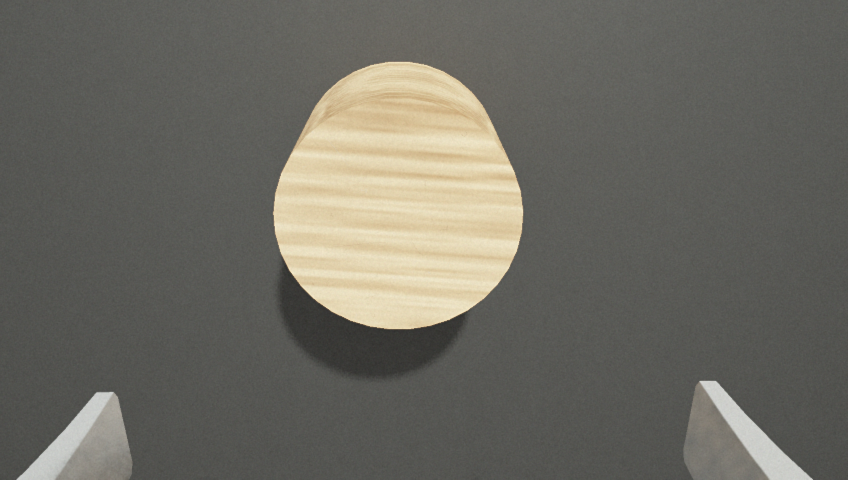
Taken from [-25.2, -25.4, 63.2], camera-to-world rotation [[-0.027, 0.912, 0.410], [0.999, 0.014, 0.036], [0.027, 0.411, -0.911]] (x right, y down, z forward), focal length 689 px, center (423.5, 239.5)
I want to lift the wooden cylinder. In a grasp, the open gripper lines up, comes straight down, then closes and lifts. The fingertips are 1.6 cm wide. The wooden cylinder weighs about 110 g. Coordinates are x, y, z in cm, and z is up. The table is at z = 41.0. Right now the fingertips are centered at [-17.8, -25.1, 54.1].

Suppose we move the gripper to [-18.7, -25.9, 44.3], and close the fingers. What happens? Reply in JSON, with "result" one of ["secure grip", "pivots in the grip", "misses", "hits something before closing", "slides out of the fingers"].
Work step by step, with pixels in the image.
Open fingertips: [220, 179] and [543, 175]
Their height above the table: 3.3 cm
Way in: clear.
The fingers overlap it by 1.9 cm from their tips.
Width at the pads: 6.5 cm
Once gripped, the pads press on it head-on.
Weight: about 110 g
Center of mass: [399, 188], 0.6 cm horizontally from the middle of where it's gripped
The pads can hold that.
Answer: {"result": "secure grip"}
